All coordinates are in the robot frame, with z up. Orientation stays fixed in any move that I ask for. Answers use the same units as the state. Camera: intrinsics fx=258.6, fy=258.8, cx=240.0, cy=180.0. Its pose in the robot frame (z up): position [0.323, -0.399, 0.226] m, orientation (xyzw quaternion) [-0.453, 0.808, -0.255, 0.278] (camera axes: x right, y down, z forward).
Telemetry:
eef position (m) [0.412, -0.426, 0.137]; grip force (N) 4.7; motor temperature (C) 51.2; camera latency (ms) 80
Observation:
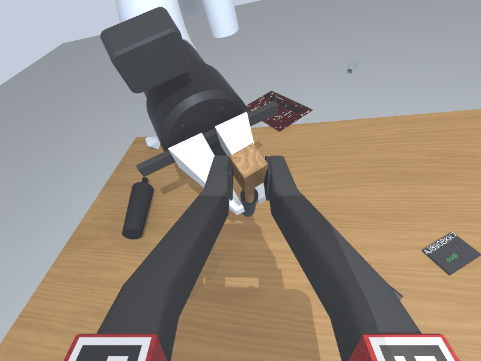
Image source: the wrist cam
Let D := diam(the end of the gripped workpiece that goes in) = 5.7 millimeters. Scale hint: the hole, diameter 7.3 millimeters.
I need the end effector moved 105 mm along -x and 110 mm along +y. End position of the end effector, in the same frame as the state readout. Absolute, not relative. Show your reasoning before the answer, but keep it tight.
Now at [0.412, -0.426, 0.137]
Move by [-0.105, 0.110, 0.000]
x: 0.412 - 0.105 = 0.307
y: -0.426 + 0.110 = -0.316
z: 0.137 + 0.000 = 0.137
Final answer: [0.307, -0.316, 0.137]

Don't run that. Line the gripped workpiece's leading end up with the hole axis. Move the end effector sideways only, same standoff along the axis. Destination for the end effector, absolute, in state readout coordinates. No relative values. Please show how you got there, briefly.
Now at [0.412, -0.426, 0.137]
Move by [0.003, -0.002, 0.001]
x: 0.412 + 0.003 = 0.415
y: -0.426 - 0.002 = -0.428
z: 0.137 + 0.001 = 0.138
Final answer: [0.415, -0.428, 0.138]
